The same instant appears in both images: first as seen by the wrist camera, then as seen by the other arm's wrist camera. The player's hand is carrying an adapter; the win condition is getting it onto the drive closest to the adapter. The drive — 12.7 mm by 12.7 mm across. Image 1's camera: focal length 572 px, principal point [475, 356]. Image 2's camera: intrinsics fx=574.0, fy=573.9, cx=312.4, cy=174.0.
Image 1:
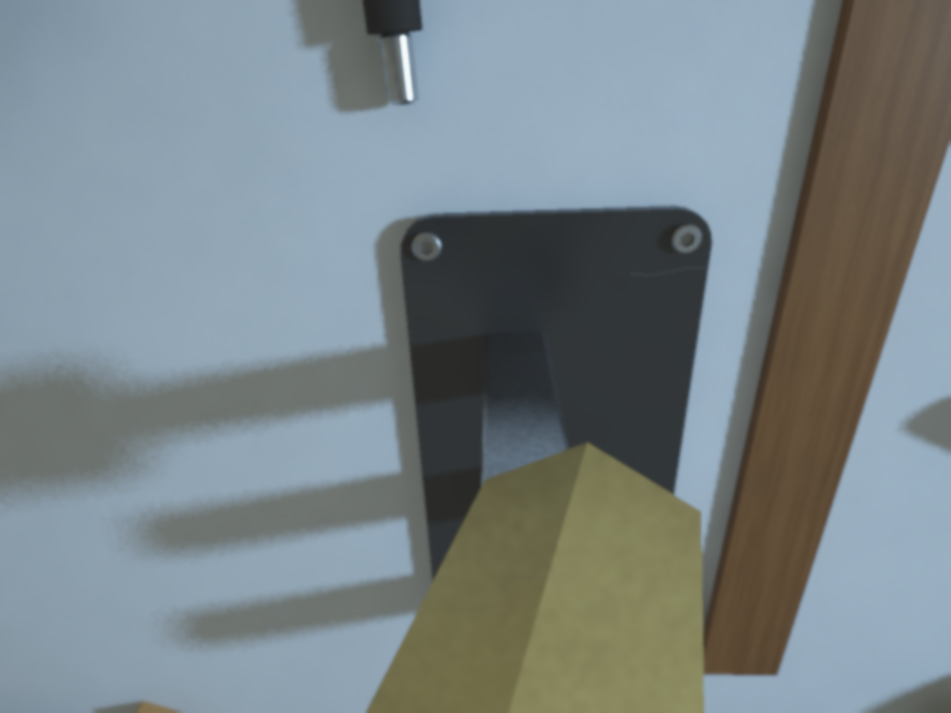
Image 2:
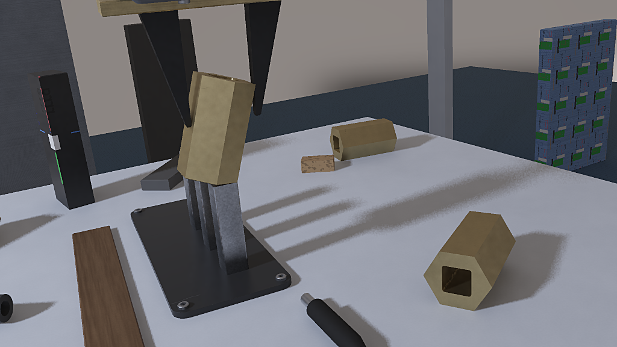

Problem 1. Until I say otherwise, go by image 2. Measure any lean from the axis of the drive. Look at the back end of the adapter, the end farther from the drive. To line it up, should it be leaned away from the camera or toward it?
Toward it
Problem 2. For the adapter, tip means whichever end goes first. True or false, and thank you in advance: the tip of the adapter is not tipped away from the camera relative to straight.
True
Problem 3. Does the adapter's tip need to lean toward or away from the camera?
It needs to lean away from the camera.
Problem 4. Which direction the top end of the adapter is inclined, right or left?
It is inclined to the right.
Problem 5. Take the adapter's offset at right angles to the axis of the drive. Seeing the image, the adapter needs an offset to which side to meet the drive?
The right
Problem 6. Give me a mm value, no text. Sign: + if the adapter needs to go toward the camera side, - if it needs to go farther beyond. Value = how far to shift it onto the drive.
-1.9
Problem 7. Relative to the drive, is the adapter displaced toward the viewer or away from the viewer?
Toward the viewer
